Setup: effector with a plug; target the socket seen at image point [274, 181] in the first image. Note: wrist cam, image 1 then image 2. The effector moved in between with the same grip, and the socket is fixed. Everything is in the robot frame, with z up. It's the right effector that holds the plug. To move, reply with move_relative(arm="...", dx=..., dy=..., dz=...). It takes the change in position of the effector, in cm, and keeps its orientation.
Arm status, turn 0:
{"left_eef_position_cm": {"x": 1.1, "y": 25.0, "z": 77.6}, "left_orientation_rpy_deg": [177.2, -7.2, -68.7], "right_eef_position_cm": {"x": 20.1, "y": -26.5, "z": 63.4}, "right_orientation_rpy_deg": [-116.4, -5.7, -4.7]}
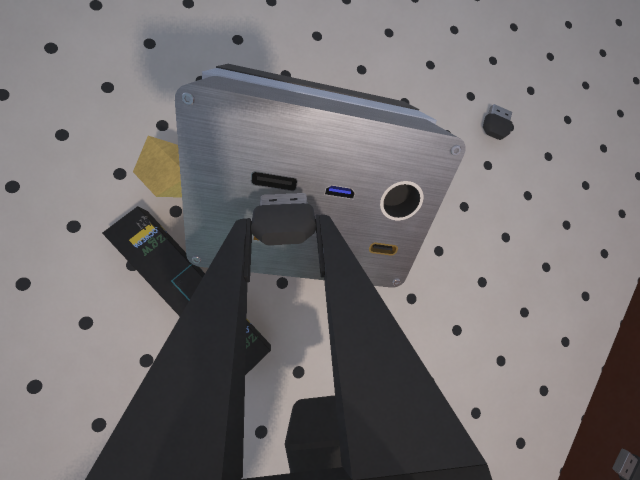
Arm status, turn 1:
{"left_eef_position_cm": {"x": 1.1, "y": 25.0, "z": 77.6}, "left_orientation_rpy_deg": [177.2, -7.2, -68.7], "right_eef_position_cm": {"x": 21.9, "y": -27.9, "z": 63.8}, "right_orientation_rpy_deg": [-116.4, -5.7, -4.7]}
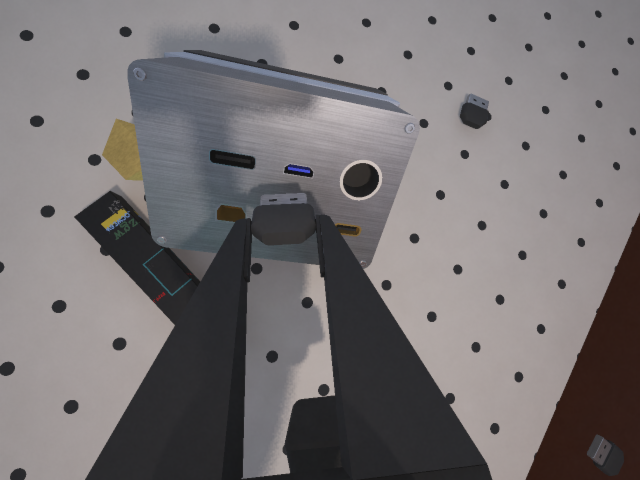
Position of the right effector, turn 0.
{"x": 20.1, "y": -26.5, "z": 63.4}
